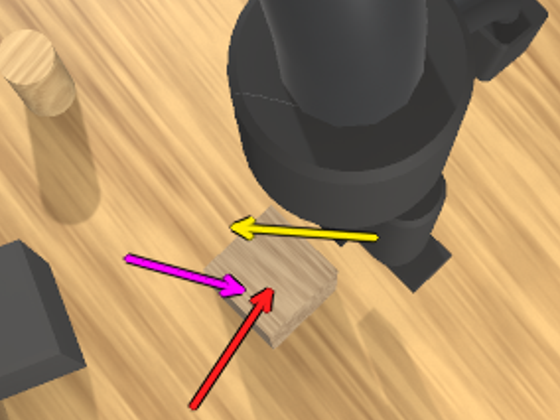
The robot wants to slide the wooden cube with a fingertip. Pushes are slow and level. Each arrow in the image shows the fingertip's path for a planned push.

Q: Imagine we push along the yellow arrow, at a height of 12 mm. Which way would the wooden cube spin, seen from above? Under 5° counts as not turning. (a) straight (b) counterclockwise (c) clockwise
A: b

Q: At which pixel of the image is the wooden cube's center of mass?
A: [272, 280]

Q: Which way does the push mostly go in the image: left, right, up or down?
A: left

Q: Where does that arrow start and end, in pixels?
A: From [374, 237] to [235, 227]
